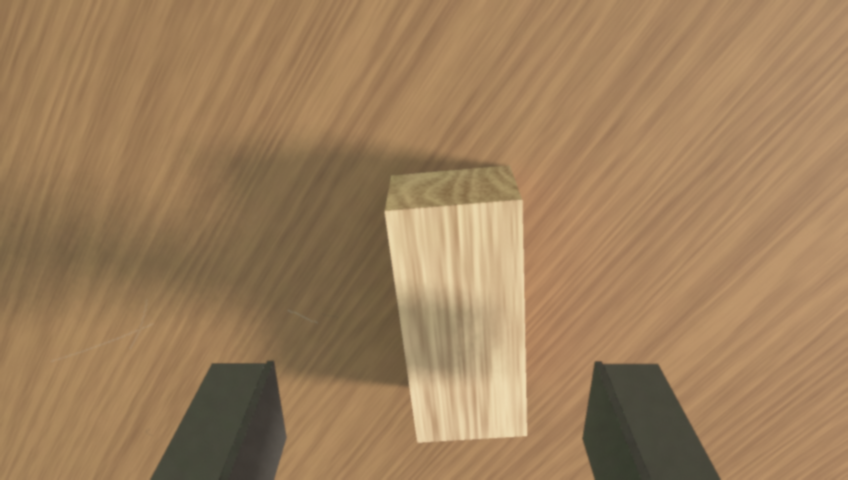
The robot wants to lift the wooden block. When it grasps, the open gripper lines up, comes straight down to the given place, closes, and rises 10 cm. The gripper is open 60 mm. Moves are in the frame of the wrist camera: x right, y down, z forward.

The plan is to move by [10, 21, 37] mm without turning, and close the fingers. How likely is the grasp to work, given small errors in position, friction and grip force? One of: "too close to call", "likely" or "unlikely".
too close to call

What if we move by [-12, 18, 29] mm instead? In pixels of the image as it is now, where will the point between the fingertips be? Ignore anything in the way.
[381, 441]

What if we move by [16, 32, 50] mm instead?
[485, 464]

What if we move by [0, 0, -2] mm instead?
[433, 402]

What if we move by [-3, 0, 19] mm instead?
[417, 376]

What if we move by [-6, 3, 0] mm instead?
[402, 416]
